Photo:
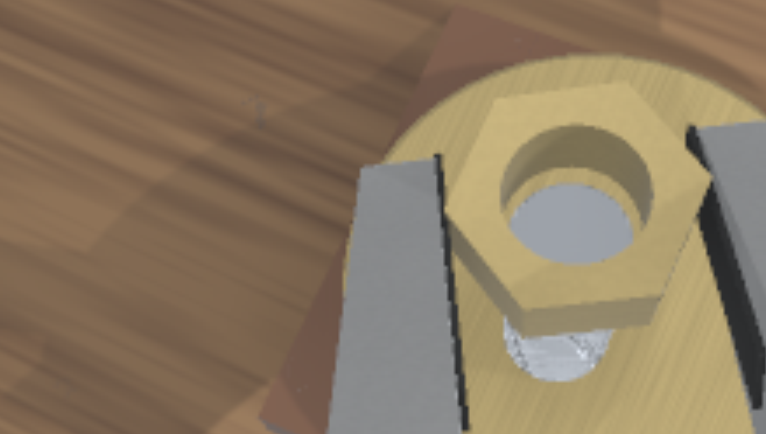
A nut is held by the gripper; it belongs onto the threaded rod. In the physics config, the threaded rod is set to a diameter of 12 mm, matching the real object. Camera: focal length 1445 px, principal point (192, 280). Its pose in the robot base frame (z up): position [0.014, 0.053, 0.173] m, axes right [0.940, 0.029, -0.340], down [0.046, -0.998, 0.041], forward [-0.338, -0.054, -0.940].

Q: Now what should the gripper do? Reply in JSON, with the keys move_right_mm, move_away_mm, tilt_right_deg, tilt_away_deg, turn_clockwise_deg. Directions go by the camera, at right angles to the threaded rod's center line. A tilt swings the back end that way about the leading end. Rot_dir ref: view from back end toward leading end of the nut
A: {"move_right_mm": 0.0, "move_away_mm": -0.1, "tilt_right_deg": 0, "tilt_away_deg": 0, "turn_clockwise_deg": 0}
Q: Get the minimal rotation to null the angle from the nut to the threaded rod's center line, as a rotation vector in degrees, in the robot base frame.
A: [0, 0, 0]
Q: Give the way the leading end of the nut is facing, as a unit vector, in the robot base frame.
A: [-0.12, -0.33, -0.94]
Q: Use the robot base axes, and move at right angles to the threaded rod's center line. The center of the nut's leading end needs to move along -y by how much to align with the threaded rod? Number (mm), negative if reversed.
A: 0.1
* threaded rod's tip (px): (569, 240)
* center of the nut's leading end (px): (570, 231)
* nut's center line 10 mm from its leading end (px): (575, 194)
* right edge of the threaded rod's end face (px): (633, 248)
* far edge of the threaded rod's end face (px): (578, 182)
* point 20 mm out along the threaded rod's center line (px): (580, 162)
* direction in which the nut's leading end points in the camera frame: [0.20, 0.28, 0.94]
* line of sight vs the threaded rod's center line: 18°
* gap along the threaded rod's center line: 2.2 mm
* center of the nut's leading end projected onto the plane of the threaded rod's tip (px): (569, 239)
